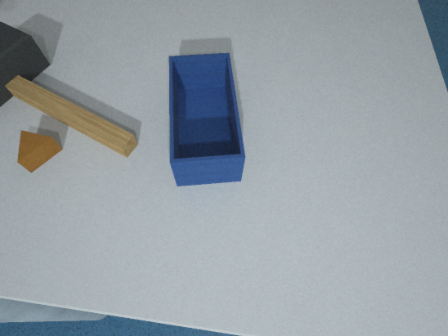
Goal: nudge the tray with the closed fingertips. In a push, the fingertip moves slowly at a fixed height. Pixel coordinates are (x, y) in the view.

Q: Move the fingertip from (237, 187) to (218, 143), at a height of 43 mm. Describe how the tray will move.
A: It slides along with almost no turn.

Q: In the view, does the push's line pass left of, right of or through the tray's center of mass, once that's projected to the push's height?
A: Through it

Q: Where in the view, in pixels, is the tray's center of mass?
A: (204, 120)

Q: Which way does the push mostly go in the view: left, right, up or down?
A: up
